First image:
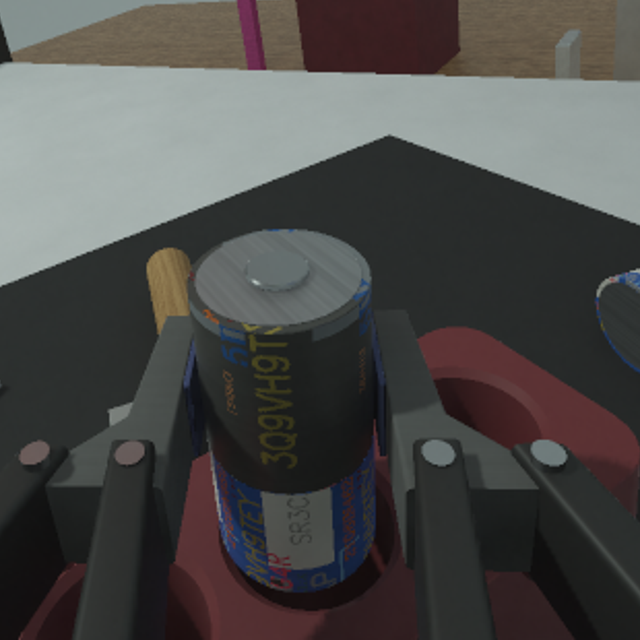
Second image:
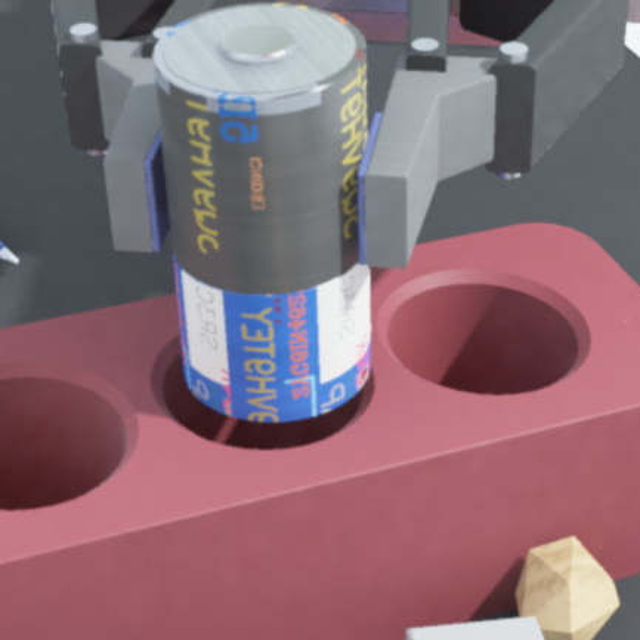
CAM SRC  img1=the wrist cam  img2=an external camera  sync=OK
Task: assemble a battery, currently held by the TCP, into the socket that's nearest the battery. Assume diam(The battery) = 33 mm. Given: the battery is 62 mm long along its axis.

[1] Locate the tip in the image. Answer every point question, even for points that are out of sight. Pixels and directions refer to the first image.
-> [296, 516]
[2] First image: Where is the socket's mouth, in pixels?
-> [308, 519]
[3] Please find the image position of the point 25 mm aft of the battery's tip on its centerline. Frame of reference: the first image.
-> [289, 426]
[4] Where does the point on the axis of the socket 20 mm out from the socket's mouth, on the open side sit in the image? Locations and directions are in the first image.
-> [296, 449]
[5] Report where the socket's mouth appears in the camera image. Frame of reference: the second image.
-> [262, 378]
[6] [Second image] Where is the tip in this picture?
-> [277, 365]
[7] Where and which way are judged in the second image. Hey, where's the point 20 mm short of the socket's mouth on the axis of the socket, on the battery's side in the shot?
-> [265, 284]
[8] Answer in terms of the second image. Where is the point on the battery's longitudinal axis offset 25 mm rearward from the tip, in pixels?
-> [270, 245]
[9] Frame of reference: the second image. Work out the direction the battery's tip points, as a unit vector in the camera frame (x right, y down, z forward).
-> [0.03, 0.78, 0.63]
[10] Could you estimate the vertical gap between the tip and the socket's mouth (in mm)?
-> 2.4
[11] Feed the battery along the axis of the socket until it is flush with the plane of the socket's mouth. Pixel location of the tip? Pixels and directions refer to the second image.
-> [277, 376]
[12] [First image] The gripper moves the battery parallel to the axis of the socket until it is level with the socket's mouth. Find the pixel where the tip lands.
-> [298, 523]
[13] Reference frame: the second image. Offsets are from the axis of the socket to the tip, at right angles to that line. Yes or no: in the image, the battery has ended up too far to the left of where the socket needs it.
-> No
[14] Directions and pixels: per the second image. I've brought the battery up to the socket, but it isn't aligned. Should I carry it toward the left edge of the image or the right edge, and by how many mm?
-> The left edge, 2.5 mm
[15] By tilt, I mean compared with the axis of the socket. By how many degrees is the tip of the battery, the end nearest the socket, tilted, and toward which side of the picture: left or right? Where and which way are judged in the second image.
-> 4.1° to the right
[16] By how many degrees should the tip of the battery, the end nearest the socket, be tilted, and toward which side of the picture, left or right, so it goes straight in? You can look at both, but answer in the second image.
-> 4.1° to the left
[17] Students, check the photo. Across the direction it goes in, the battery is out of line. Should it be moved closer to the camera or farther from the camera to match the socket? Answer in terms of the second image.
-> Closer
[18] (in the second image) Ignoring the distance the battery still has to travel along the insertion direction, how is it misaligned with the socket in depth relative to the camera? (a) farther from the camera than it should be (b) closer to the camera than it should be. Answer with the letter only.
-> a
